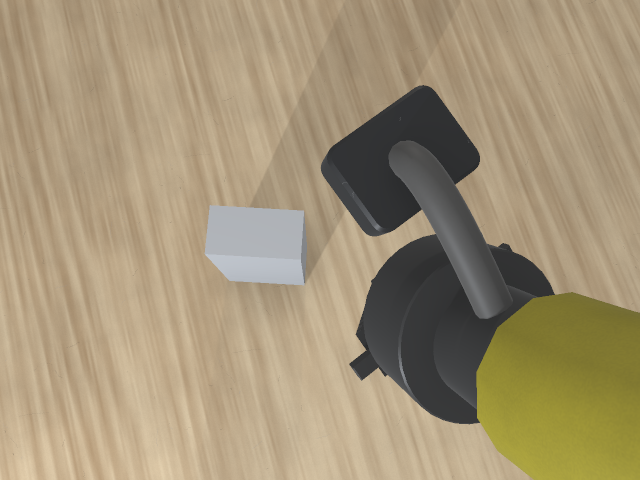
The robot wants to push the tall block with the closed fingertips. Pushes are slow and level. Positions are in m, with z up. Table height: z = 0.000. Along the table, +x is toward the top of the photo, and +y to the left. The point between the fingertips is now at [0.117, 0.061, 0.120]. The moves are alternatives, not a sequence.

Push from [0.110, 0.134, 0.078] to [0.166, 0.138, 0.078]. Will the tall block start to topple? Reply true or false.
true

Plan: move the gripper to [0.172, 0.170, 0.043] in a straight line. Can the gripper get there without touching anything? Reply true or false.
false

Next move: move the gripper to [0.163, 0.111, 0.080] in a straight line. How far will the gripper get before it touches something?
About 0.060 m
